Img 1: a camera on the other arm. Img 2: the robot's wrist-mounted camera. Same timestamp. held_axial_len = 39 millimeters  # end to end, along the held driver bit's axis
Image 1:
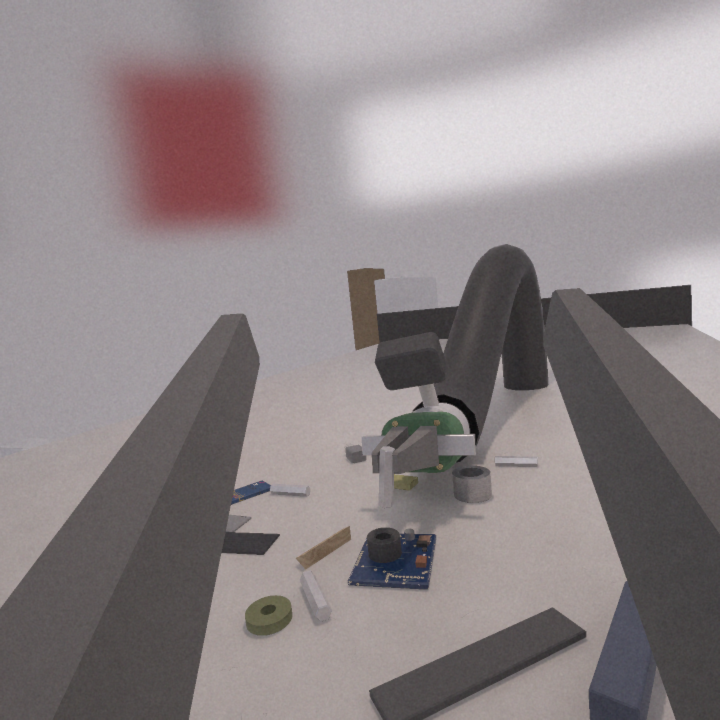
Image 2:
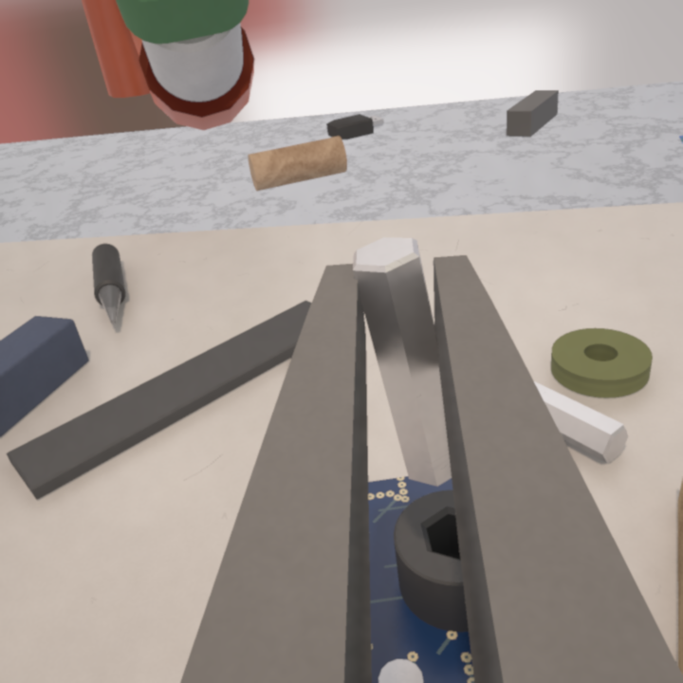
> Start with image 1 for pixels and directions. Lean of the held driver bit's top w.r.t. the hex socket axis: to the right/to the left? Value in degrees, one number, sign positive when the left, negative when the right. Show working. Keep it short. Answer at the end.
Lower end at [385, 505]
30 mm back along its center line: [387, 461]
If it were straight, that would be at [381, 461]
The difference has a component of 5.7 px to the right
At about 1.56 px/mm, that's 5.7 / 1.56 = 3.7 mm
Its top leans asin(3.7 / 30) = 7° that way, so its lower end points to the left
Answer: -7

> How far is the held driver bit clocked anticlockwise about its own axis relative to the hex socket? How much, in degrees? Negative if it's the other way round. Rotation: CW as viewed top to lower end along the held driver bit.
-7

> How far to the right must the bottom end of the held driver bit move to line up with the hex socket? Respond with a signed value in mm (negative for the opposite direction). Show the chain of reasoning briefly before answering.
Lower end at [385, 505], hex socket at [383, 535]
Gap along the axis ≈ 19.1 mm
Pushed straight in, it lands at [388, 533]
Its miss has a component of 5.6 px to the right
Scale that way ≈ 1.53 px/mm
Offset = 5.6 / 1.53 = 3.7 mm
Answer: -3.7

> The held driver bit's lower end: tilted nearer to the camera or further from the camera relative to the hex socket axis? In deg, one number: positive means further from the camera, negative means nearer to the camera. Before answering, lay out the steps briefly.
Lower end at [385, 505]
30 mm back along its center line: [387, 461]
If it were straight, that would be at [381, 461]
The difference has a component of 0.4 px nearer to the camera
At about 0.53 px/mm, that's 0.4 / 0.53 = 0.8 mm
Its top leans asin(0.8 / 30) = 2° that way, so its lower end points further from the camera
Answer: 2

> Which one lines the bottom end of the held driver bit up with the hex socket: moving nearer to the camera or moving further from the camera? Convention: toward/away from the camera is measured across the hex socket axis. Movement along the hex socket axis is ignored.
Nearer

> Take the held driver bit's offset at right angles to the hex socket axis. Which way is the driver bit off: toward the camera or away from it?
Away from the camera, 2.0 mm.
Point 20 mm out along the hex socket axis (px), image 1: [380, 506]
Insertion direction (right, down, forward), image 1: [0.11, 0.99, 0.12]
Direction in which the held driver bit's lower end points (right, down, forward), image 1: [-0.02, 0.99, 0.15]
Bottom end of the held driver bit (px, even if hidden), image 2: [435, 466]
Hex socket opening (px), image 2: [454, 532]
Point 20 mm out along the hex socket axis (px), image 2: [450, 447]
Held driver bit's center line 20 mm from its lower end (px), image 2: [411, 366]
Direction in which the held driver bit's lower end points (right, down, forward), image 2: [0.24, 0.82, 0.52]
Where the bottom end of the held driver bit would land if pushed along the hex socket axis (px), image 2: [440, 547]
